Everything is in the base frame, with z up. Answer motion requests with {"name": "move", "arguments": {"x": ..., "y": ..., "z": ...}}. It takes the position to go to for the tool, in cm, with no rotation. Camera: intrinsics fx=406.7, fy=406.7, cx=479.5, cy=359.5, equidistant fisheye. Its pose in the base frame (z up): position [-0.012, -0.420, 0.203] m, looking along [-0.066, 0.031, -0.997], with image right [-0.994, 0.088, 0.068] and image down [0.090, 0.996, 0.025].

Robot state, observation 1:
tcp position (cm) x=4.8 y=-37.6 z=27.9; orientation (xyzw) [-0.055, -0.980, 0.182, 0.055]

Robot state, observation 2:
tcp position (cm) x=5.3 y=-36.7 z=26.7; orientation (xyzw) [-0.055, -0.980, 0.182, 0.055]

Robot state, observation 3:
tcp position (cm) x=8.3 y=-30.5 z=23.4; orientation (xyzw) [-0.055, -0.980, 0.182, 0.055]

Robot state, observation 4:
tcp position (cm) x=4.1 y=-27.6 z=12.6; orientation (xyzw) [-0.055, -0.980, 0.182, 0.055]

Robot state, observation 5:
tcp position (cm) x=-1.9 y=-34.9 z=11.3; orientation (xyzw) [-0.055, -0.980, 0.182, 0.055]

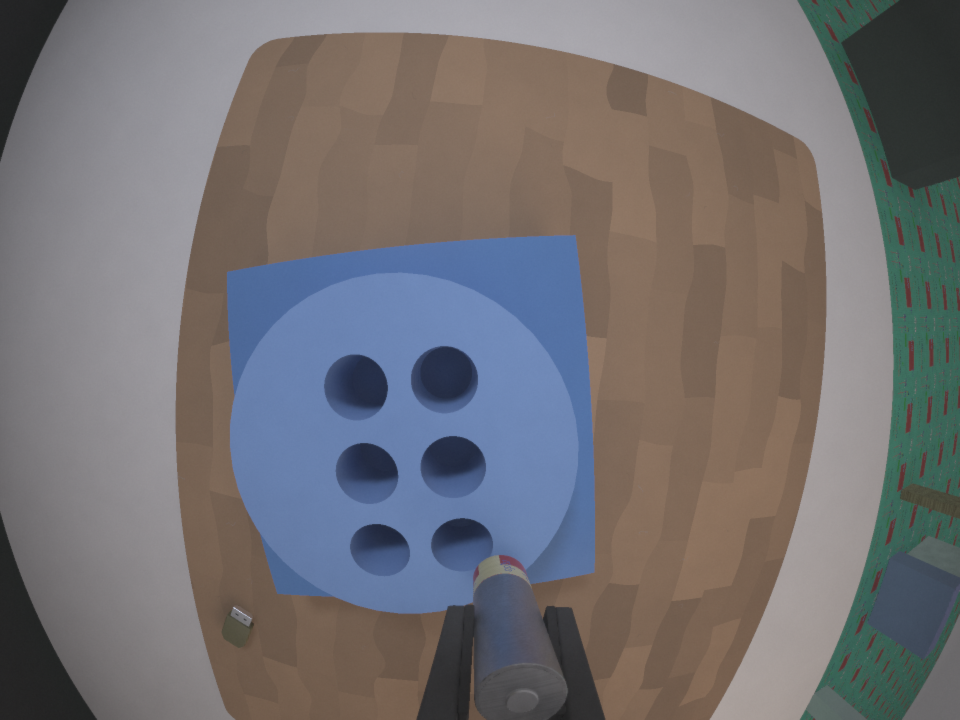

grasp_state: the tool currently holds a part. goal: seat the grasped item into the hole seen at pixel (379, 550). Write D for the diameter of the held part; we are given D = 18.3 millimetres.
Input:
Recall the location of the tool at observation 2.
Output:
x=5.3 y=-36.7 z=26.7

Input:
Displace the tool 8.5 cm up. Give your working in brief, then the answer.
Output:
Now at x=-1.9 y=-34.9 z=11.3
Move by x=0.0 y=0.0 z=8.5
x: -1.9 + 0.0 = -1.9
y: -34.9 + 0.0 = -34.9
z: 11.3 + 8.5 = 19.8
So: {"name": "move", "arguments": {"x": -1.9, "y": -34.9, "z": 19.8}}
